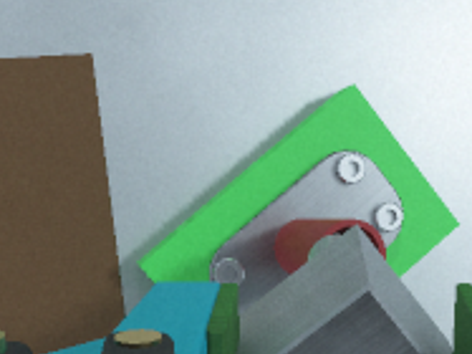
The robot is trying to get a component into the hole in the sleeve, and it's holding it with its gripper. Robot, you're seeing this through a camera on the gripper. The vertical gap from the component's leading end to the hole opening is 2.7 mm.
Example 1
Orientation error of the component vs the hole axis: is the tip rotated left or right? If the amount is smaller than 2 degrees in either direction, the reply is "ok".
Right
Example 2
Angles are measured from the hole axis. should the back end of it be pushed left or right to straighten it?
right
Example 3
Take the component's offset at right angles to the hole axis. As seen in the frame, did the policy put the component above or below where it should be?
Below
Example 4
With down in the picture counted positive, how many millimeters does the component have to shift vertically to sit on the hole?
-1.1 mm
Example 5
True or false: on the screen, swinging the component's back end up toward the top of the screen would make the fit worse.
False
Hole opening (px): (352, 254)
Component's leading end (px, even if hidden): (336, 261)
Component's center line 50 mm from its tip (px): (345, 347)
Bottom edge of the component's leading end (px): (336, 286)
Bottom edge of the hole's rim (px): (352, 283)
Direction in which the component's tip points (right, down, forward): [-0.03, -0.34, 0.94]
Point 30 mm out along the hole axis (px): (401, 262)
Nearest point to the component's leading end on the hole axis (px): (356, 255)
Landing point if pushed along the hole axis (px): (332, 261)
